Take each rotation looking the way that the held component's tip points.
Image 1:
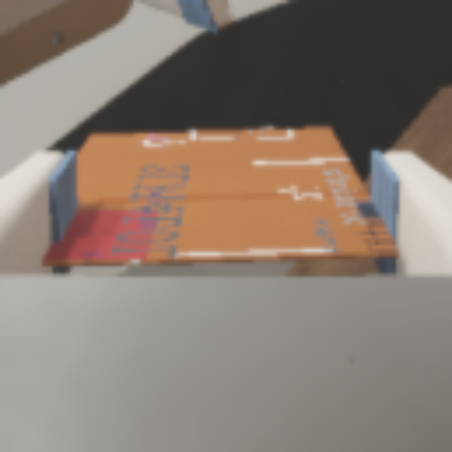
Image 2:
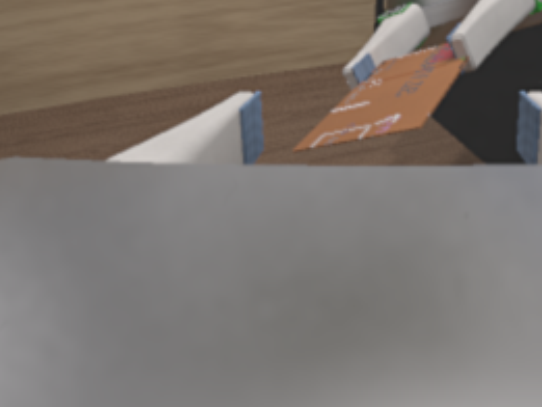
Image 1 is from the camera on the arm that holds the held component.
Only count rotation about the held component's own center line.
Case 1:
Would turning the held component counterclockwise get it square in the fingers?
No
